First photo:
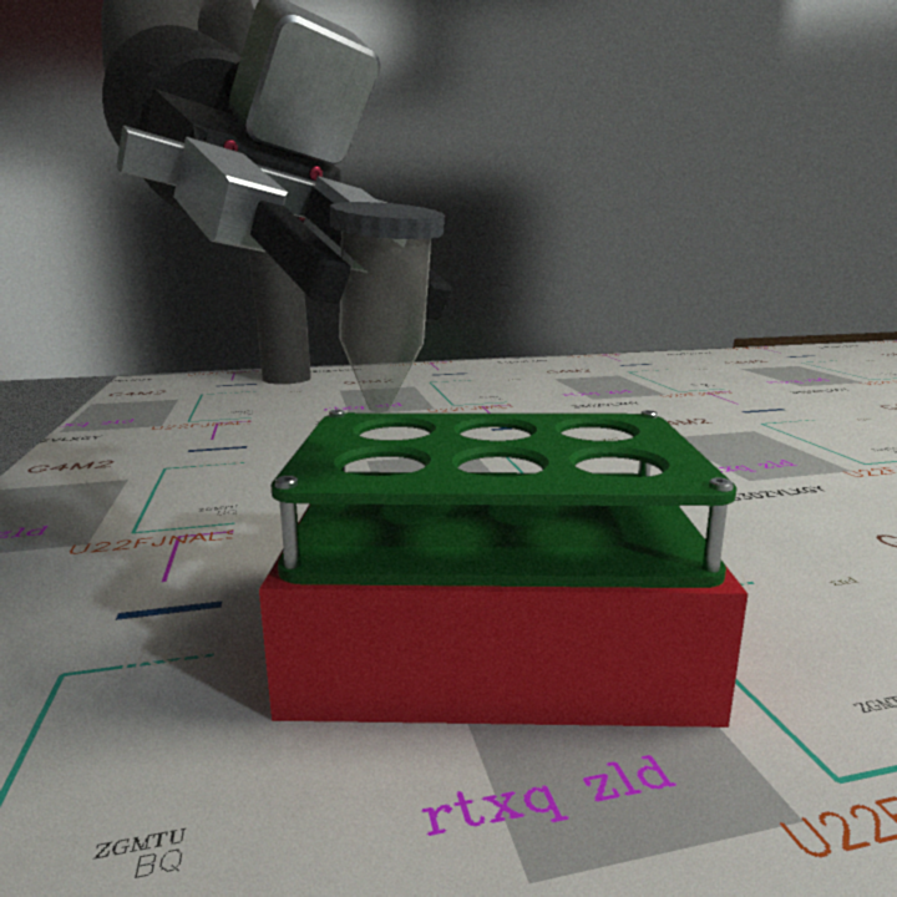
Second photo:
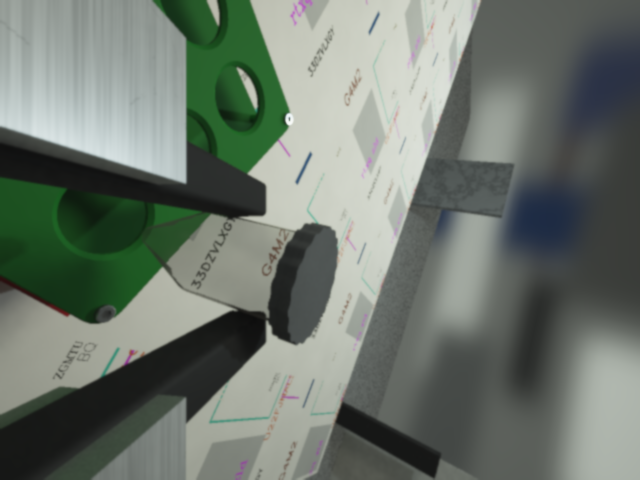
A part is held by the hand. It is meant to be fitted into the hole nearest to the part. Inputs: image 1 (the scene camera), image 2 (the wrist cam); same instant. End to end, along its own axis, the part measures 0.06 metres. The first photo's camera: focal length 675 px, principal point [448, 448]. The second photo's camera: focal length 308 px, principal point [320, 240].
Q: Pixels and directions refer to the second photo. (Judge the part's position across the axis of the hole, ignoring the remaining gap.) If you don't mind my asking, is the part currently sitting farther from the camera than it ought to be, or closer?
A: farther
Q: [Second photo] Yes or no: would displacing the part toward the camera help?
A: Yes
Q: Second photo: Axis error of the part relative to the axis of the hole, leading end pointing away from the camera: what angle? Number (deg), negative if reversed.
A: -10
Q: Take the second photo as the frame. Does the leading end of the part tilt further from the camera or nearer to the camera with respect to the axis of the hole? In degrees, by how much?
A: nearer, 10°
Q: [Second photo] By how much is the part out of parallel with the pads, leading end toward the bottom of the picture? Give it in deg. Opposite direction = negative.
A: -13
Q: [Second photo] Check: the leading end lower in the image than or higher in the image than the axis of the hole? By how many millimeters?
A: lower, 2.2 mm
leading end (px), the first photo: [378, 408]
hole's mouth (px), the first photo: [382, 459]
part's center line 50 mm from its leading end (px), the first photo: [386, 246]
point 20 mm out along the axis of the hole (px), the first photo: [380, 401]
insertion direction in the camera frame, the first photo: [0.00, 0.95, 0.30]
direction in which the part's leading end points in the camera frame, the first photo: [-0.09, 0.89, 0.44]
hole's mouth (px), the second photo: [110, 215]
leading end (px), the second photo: [150, 235]
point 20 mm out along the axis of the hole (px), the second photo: [142, 226]
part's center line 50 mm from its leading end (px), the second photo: [283, 275]
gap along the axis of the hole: 18.8 mm
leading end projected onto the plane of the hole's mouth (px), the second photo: [120, 225]
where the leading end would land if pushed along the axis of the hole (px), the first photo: [380, 464]
